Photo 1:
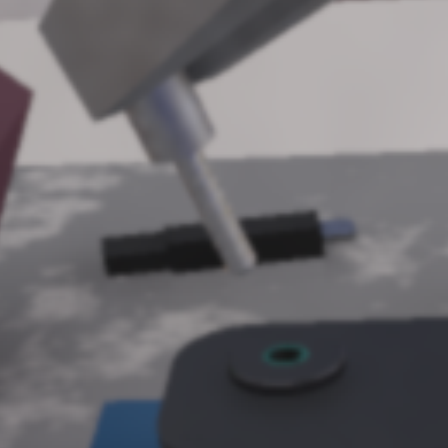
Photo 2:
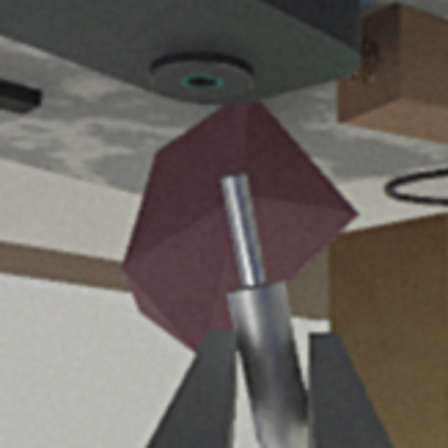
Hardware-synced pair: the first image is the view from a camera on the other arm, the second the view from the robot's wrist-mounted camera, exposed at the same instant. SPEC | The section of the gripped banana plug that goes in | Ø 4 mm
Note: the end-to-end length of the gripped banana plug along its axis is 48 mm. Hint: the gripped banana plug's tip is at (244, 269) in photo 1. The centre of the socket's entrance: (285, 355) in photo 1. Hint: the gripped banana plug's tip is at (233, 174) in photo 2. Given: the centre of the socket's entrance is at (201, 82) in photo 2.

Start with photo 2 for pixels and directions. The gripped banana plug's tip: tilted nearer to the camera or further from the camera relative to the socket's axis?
nearer
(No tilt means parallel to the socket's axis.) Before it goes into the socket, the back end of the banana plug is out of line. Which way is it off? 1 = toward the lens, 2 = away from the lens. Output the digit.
2
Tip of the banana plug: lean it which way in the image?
Right
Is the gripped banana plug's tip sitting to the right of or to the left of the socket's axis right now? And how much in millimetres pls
5.5 mm right
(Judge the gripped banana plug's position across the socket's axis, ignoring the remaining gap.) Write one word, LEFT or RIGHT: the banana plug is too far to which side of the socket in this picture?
RIGHT
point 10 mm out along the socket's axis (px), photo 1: (277, 289)
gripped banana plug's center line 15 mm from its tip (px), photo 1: (193, 167)
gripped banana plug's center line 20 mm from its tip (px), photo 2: (258, 299)
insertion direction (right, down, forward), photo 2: [0.02, -0.97, 0.26]
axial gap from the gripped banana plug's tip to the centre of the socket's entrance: 15.1 mm
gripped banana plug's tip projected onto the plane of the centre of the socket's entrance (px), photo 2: (235, 83)
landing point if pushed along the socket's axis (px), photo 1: (258, 370)
